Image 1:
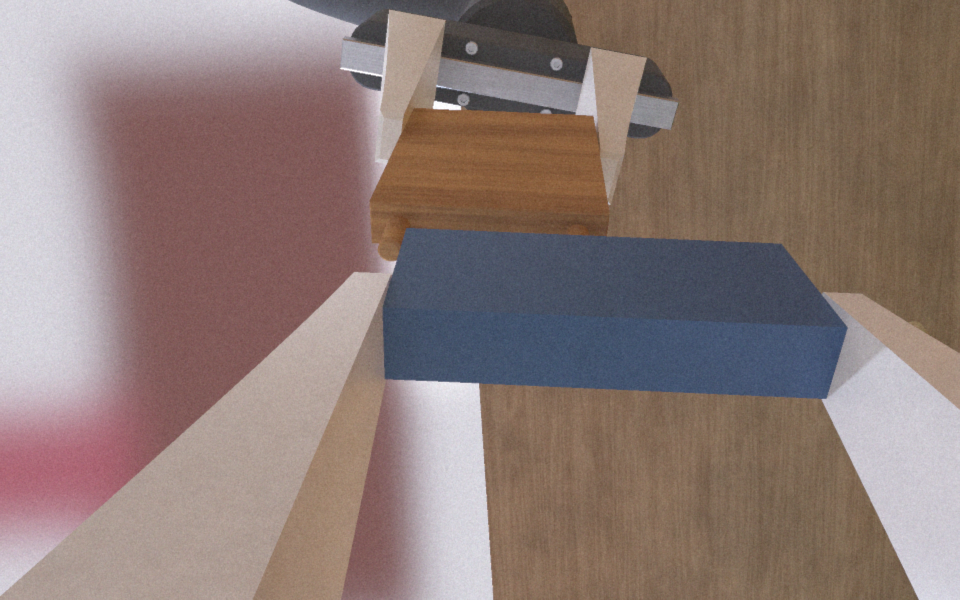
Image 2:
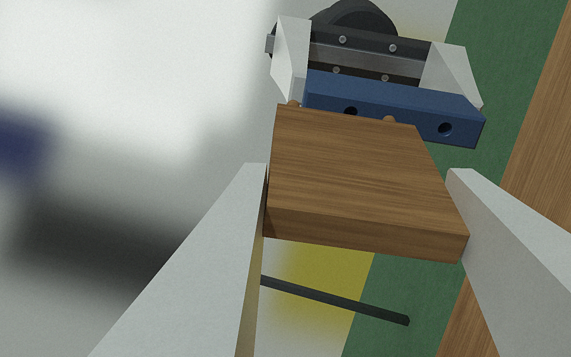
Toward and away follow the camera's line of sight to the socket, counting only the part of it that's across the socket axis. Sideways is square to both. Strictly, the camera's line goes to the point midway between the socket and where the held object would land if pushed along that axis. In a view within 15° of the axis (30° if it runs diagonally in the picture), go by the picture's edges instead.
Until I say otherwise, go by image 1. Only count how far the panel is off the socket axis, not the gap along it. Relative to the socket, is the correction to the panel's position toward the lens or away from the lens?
Away from the lens
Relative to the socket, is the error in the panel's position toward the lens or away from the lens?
Toward the lens
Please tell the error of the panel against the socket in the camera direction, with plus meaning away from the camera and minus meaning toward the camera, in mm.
-4.0 mm
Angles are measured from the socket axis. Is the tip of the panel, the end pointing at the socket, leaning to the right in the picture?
No
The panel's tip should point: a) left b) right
b
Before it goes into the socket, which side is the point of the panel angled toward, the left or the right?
It's angled toward the left.
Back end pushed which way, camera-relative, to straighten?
Away from the camera.
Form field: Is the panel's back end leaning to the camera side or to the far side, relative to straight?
The back end leans 4° to the camera side.
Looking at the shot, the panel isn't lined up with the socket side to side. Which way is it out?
Left
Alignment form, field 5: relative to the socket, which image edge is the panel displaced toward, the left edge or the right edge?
Left edge
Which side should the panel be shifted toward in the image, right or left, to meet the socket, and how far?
Right, 25.1 mm
